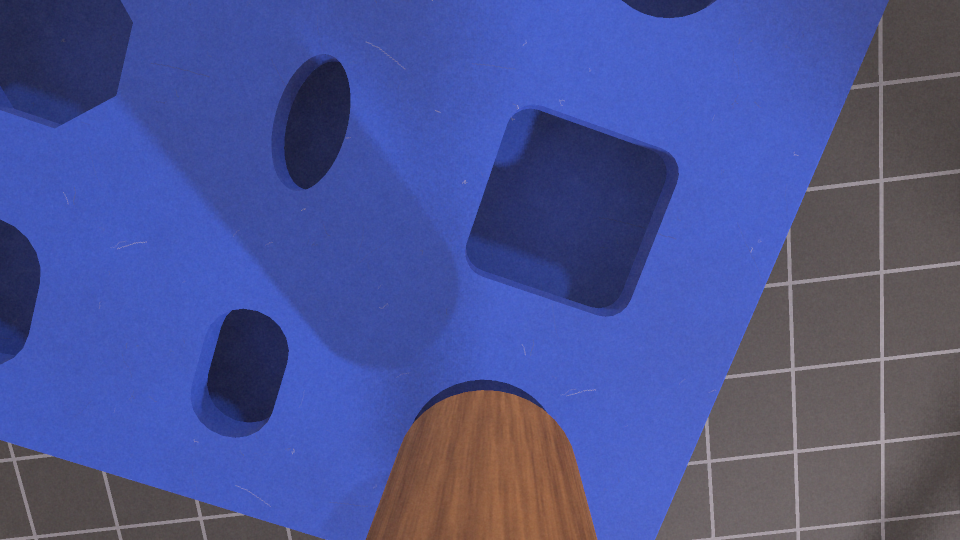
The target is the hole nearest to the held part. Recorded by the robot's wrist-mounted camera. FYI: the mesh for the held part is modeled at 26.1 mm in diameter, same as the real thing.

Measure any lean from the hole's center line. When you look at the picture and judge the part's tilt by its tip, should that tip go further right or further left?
The tip should go further left.

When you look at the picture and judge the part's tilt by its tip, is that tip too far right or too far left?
The tip is too far right.

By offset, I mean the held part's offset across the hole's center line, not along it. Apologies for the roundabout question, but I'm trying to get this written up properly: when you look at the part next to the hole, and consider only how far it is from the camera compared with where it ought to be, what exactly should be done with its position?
Move it farther from the camera
